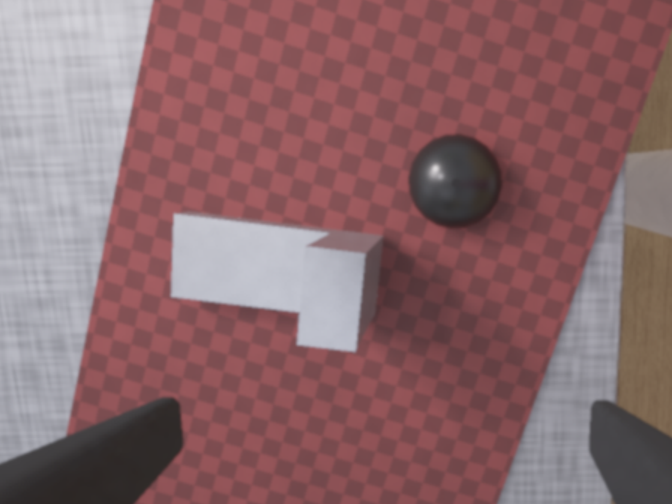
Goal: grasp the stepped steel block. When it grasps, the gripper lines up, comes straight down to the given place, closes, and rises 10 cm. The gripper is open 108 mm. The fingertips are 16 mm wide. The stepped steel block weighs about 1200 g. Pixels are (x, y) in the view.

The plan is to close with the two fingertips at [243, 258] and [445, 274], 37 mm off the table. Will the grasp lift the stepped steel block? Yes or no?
Yes
